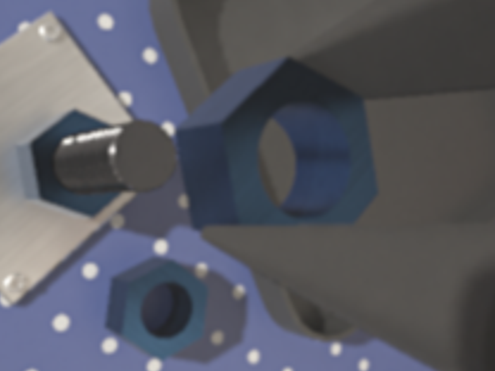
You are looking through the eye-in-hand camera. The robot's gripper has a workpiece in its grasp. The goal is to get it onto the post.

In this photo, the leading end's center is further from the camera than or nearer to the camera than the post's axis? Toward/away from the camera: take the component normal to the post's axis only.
nearer
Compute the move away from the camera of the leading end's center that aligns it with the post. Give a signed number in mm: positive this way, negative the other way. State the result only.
3
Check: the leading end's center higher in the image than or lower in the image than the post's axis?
lower
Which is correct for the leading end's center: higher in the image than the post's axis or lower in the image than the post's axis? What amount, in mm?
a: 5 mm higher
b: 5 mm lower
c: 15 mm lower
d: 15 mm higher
b
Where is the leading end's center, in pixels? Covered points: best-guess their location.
[253, 164]
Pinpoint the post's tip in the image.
[145, 155]
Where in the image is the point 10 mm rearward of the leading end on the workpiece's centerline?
[283, 162]
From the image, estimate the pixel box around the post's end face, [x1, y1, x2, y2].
[113, 122, 176, 189]
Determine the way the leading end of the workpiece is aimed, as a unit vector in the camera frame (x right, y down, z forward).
[-0.59, 0.01, 0.81]
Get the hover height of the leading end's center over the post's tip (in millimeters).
56
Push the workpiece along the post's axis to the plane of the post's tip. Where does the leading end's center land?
[137, 173]
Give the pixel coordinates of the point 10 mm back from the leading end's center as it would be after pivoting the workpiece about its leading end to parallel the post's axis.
[283, 162]
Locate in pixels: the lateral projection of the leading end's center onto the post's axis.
[263, 139]
